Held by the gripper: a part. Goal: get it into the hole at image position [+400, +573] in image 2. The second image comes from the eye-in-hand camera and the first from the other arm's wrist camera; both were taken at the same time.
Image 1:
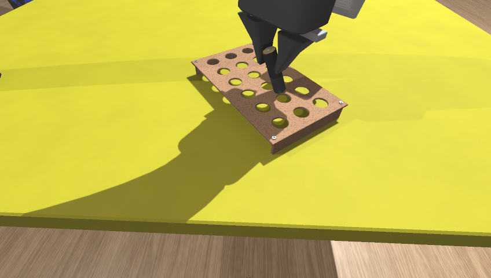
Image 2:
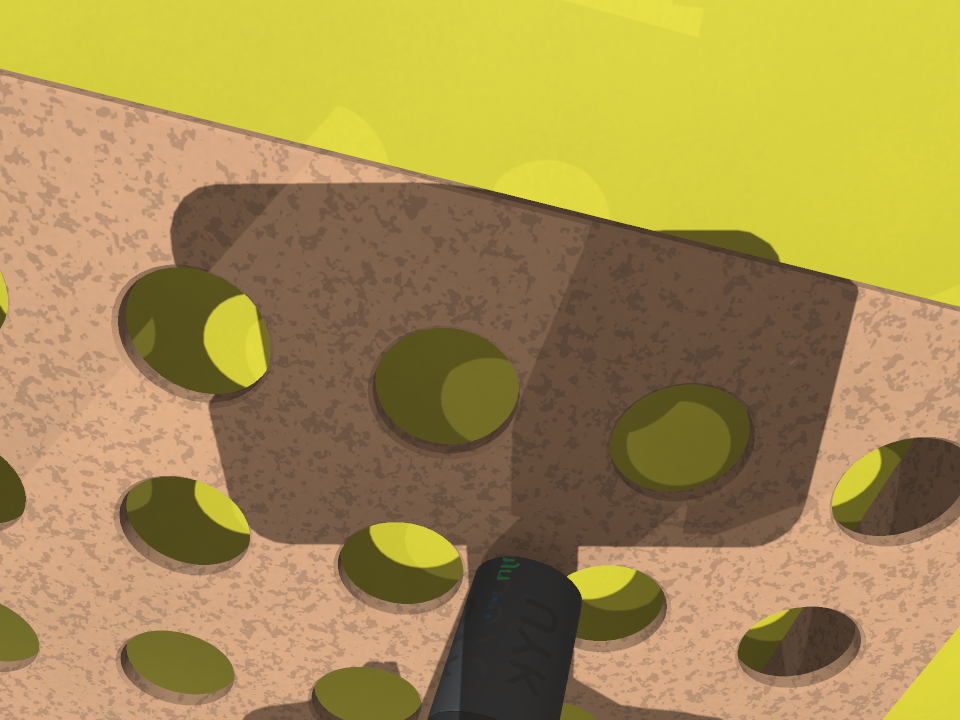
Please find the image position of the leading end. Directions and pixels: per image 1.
[279, 89]
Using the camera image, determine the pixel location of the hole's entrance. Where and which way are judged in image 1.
[268, 85]
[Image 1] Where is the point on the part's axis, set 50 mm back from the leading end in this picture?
[269, 49]
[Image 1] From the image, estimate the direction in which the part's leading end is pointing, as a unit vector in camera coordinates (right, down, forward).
[0.32, 0.64, 0.70]
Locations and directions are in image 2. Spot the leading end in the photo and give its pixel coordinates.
[528, 587]
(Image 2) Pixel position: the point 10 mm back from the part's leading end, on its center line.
[509, 660]
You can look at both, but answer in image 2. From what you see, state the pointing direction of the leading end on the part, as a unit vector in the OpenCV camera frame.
[0.28, -0.64, 0.72]
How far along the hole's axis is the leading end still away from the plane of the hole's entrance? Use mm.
2 mm
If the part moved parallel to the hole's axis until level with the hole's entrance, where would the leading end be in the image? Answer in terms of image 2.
[527, 575]
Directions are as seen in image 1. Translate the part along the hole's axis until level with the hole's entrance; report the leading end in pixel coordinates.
[279, 91]
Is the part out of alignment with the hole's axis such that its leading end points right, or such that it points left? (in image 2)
Right
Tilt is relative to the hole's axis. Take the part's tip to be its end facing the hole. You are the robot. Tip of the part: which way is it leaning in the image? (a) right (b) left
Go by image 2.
a
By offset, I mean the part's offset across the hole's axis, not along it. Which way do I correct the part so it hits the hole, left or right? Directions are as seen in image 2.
left
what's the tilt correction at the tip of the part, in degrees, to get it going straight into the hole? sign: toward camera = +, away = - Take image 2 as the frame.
-13°
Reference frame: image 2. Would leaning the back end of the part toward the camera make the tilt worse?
No
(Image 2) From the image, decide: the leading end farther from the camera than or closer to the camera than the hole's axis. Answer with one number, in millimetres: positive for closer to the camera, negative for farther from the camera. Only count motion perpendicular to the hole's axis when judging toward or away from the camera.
1
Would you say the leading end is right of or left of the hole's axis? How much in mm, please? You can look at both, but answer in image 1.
Right, 14 mm
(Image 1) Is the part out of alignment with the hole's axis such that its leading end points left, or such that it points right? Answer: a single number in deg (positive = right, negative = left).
19
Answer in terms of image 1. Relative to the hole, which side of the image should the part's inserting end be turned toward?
Left
